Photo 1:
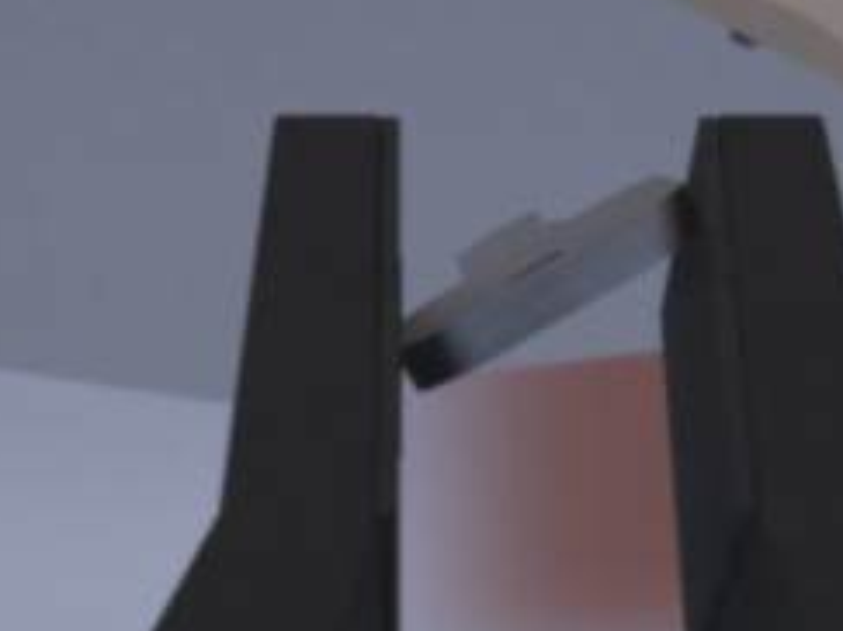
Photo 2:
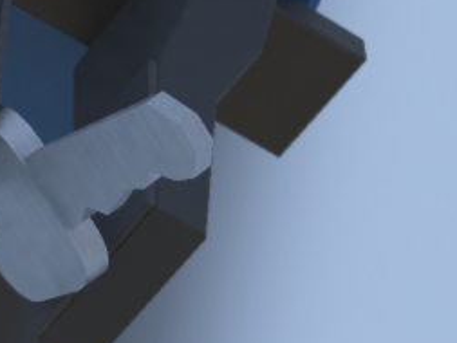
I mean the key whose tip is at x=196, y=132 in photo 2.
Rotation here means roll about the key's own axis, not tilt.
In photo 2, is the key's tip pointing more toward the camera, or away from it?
toward
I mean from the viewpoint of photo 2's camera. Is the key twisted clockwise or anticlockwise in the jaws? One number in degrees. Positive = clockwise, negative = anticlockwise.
+30
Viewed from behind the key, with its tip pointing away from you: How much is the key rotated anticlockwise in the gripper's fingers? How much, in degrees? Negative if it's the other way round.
+30
